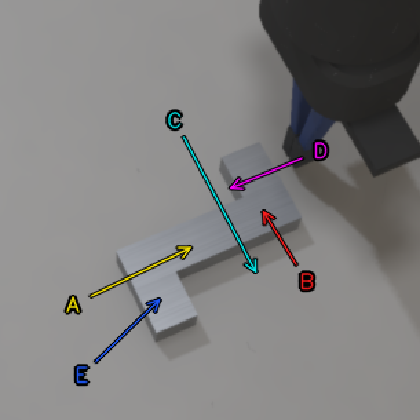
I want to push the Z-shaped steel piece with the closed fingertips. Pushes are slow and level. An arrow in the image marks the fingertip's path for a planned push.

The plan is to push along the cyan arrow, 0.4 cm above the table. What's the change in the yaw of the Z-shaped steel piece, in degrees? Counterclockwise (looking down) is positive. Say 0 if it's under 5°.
-38
